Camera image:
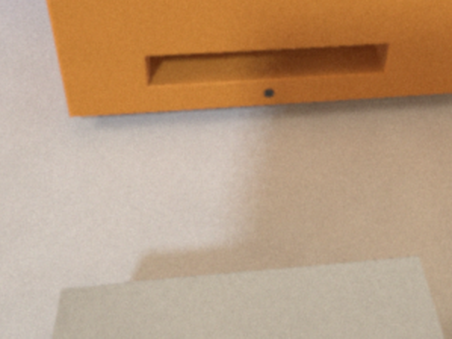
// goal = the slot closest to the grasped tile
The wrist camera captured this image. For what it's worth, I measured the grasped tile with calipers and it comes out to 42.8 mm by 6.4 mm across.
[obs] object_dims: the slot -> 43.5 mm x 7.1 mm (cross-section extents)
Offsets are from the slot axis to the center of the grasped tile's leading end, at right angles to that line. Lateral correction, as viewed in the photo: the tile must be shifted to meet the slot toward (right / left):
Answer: Right

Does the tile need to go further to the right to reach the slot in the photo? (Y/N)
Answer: Y

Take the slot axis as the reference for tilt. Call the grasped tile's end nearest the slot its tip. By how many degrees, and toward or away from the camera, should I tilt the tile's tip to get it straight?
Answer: 2 degrees, toward the camera.

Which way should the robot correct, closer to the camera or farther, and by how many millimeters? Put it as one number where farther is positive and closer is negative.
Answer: +3 mm

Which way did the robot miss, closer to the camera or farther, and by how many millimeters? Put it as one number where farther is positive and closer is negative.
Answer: -3 mm
